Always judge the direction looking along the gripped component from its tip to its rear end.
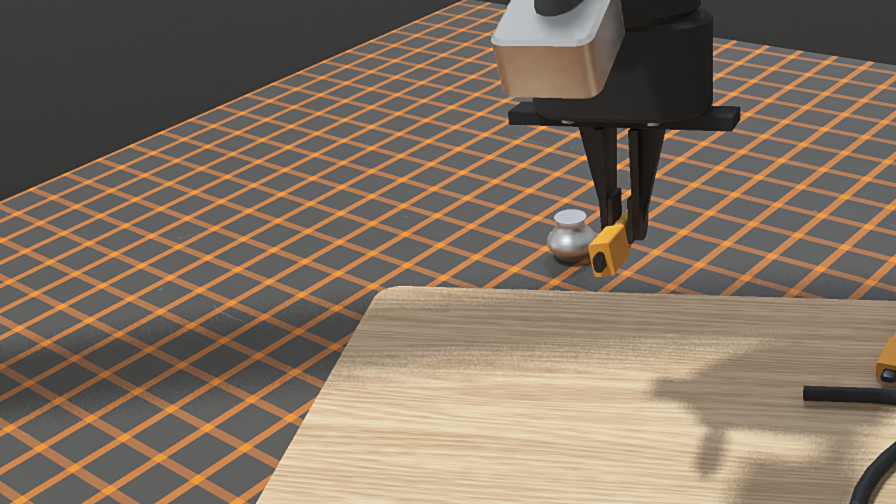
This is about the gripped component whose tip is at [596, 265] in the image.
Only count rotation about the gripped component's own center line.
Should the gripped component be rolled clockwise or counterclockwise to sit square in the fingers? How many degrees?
11° clockwise
